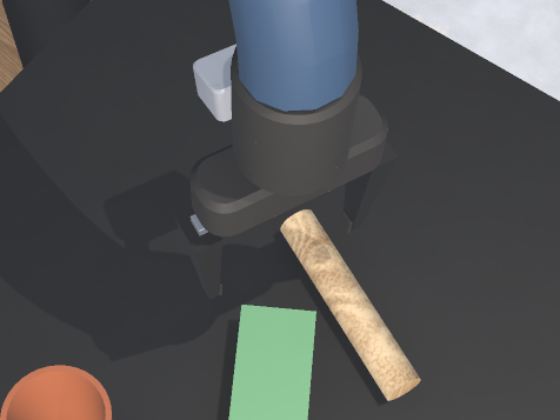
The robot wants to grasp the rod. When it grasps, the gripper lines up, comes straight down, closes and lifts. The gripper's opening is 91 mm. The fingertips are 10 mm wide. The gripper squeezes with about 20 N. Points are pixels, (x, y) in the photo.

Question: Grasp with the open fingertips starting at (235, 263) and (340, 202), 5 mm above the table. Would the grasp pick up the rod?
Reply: Yes
